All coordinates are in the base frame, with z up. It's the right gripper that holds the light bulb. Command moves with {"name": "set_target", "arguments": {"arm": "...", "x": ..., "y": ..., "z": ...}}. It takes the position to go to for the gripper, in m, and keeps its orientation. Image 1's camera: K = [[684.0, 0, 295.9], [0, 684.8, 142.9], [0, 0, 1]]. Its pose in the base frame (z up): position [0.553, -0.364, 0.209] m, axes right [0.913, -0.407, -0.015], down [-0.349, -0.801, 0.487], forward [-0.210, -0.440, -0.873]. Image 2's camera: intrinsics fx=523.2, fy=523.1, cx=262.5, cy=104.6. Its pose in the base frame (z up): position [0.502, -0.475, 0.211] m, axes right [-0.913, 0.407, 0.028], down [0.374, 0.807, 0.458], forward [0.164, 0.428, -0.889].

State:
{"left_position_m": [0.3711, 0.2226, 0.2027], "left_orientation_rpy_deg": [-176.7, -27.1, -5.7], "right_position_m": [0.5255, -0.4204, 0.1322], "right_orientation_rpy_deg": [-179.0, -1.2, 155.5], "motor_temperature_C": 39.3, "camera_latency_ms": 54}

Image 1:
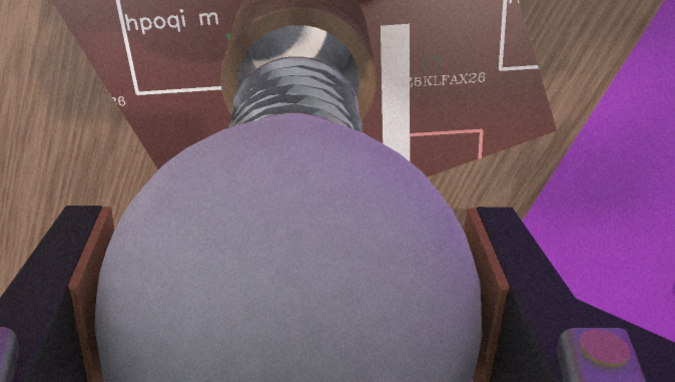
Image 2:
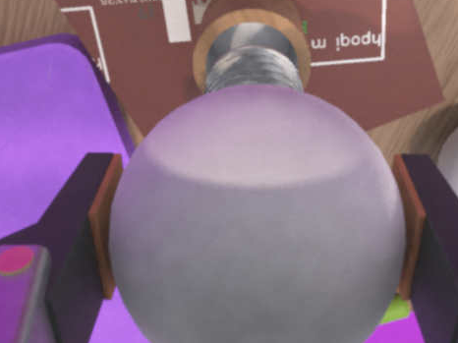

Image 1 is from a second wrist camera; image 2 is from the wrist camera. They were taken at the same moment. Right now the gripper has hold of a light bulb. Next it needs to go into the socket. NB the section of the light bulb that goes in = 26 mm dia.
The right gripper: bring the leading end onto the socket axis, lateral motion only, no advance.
{"name": "set_target", "arguments": {"arm": "right", "x": 0.5258, "y": -0.4205, "z": 0.1322}}
